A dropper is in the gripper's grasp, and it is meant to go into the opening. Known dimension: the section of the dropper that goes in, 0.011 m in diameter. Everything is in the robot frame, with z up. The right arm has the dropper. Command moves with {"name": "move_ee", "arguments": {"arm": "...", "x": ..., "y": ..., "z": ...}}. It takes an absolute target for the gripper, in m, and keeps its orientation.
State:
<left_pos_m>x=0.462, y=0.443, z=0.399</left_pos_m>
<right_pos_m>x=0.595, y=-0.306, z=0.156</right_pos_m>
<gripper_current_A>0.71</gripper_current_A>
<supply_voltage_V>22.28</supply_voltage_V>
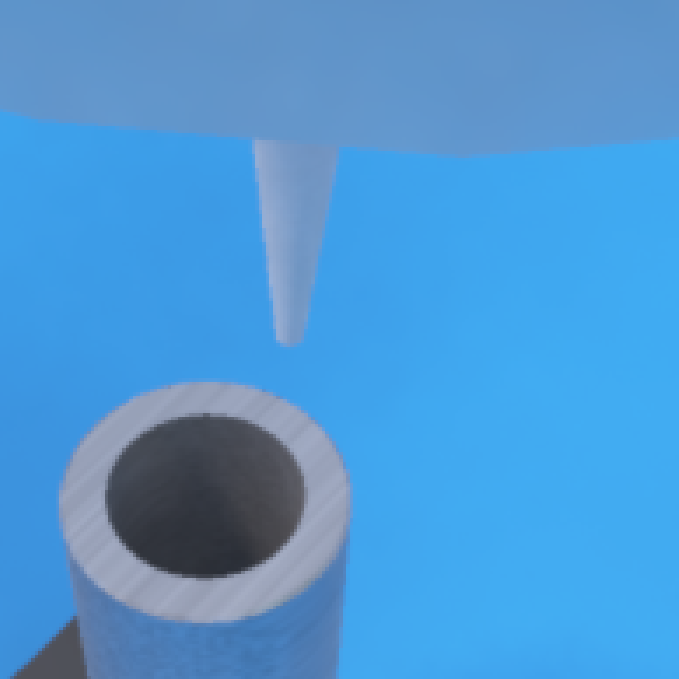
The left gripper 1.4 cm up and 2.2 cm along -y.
{"name": "move_ee", "arguments": {"arm": "left", "x": 0.462, "y": 0.421, "z": 0.413}}
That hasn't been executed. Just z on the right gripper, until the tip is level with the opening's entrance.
{"name": "move_ee", "arguments": {"arm": "right", "x": 0.595, "y": -0.306, "z": 0.133}}
